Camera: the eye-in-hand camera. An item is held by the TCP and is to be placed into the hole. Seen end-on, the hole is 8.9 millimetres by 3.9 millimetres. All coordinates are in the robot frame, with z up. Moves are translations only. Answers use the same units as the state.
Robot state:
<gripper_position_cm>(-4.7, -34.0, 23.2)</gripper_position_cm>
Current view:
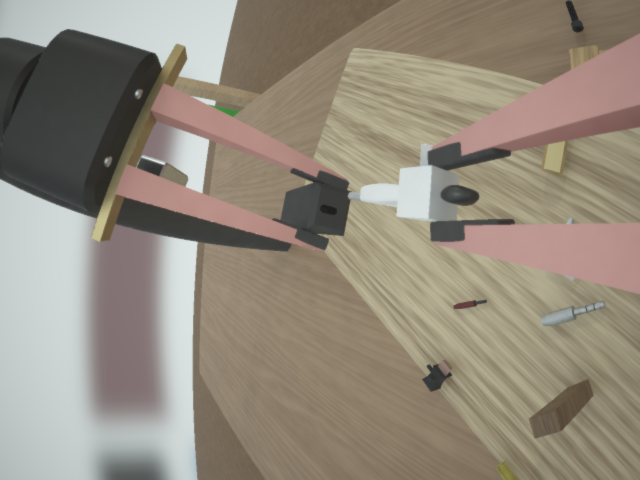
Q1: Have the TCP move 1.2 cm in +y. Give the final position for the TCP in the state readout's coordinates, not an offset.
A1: (-4.7, -32.8, 23.2)
